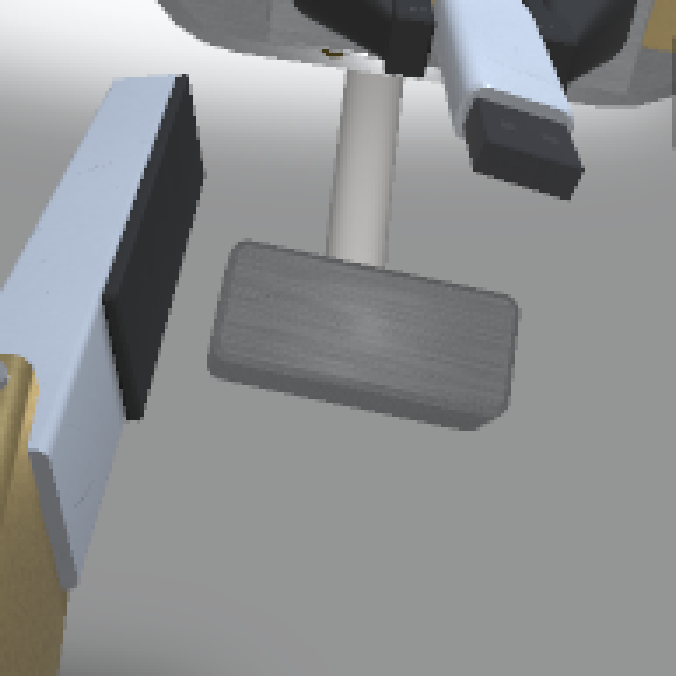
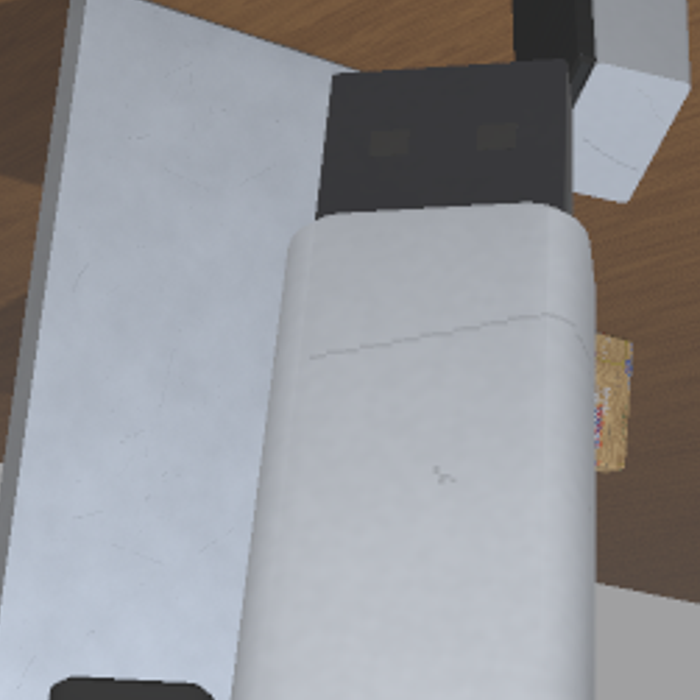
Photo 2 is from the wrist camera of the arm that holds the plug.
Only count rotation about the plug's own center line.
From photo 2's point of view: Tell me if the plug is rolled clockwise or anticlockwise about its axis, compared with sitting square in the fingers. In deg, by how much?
anticlockwise, 9.7 degrees

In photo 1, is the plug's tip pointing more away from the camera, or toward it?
toward

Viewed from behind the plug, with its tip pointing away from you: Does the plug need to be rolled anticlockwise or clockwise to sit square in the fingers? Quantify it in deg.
clockwise, 9.7 degrees
